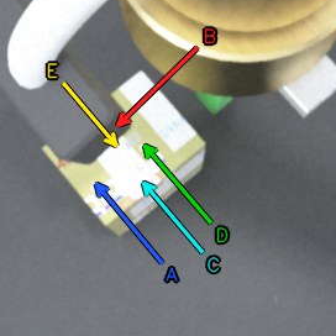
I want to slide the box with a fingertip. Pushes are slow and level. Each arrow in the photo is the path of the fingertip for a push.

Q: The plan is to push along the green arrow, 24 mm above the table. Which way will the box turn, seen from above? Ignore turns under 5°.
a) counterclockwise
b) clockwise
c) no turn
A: a
